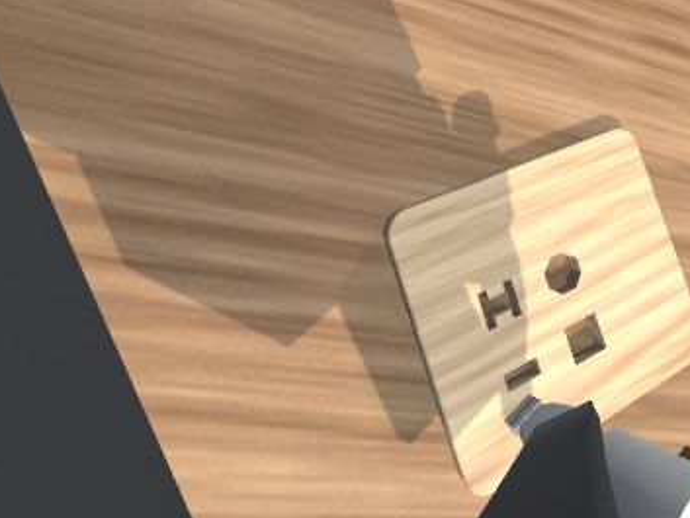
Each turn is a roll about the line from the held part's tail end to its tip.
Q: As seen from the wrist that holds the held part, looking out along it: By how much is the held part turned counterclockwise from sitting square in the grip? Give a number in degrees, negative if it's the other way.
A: 12

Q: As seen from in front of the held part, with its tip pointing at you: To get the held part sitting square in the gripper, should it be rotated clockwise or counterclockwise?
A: counterclockwise
